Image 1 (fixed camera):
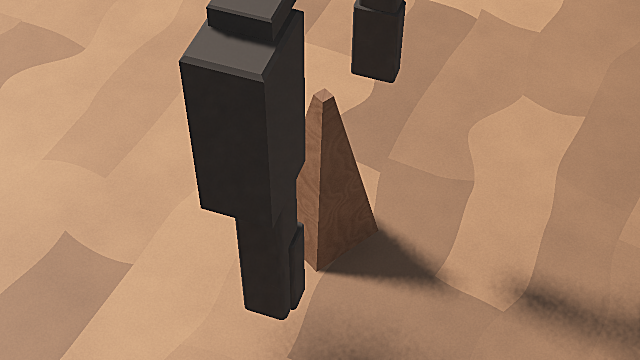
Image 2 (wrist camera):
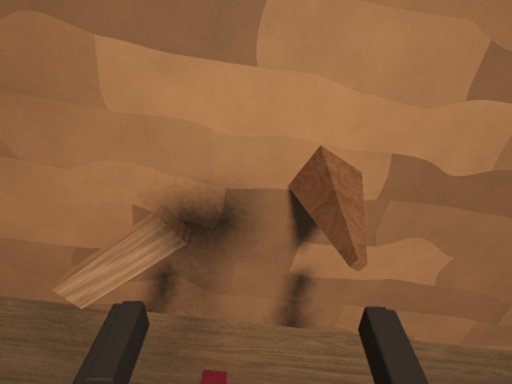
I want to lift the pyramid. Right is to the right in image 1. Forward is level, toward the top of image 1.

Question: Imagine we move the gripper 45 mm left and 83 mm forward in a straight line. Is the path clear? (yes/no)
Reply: yes
